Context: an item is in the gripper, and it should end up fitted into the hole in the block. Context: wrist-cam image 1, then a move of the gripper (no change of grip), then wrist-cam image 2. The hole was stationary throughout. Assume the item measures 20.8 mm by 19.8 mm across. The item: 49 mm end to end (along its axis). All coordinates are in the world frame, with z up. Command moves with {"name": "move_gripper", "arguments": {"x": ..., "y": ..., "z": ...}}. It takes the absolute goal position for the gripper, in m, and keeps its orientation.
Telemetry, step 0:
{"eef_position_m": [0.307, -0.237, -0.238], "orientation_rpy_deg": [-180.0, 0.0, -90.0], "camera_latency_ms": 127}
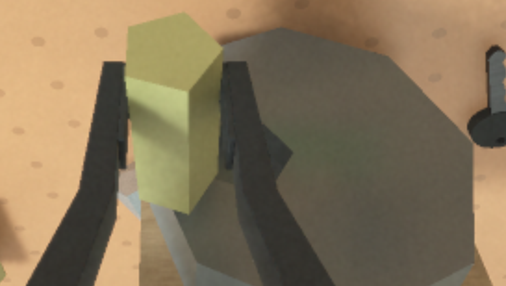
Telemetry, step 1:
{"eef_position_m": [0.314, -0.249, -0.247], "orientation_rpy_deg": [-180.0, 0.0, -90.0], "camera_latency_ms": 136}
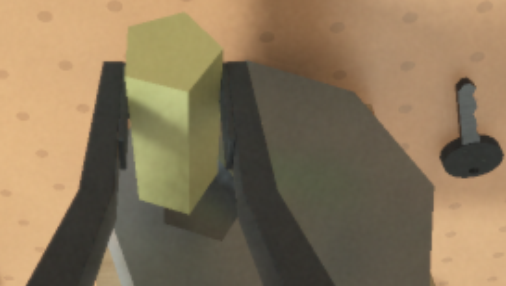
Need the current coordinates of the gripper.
[0.314, -0.249, -0.247]

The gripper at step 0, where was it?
[0.307, -0.237, -0.238]
